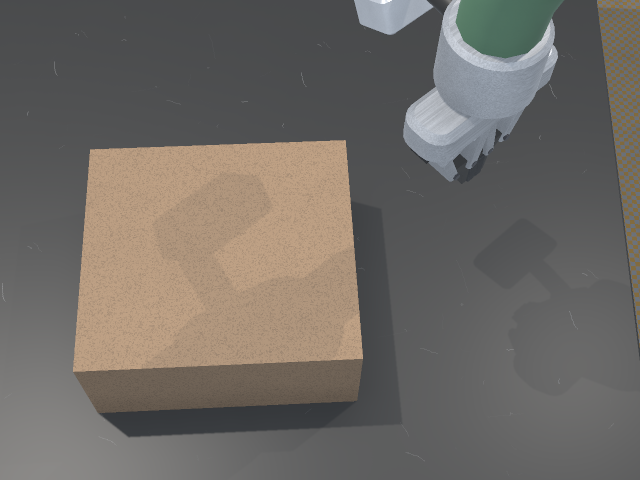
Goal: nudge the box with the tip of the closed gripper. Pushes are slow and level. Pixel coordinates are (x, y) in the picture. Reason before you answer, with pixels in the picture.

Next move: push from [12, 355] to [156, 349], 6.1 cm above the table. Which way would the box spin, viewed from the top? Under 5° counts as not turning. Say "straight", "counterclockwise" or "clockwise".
Center of mass: [223, 274]
Looking along the push, its line passes 6.6 cm right of the center of mass.
Pushing on the right turns it counterclockwise.
Answer: counterclockwise
